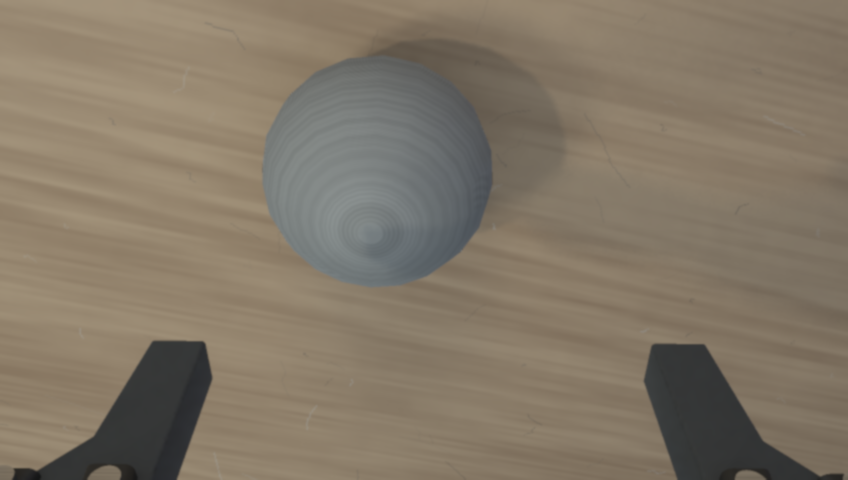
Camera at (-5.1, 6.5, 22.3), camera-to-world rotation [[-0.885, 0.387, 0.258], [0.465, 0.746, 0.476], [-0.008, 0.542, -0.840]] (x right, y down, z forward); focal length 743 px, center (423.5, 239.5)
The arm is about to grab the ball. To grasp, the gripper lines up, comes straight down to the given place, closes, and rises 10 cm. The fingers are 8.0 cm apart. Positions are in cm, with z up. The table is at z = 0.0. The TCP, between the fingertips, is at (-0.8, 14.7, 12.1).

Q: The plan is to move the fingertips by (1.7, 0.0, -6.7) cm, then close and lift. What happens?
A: It slips out of the fingers as they lift.

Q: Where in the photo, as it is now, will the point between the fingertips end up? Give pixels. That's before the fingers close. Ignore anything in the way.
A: (369, 212)

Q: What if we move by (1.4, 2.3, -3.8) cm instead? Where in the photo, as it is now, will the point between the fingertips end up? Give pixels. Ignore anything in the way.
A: (420, 341)

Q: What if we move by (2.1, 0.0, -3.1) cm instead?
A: (346, 300)

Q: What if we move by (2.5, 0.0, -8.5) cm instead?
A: (351, 191)

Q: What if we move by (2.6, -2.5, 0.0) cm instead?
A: (231, 319)
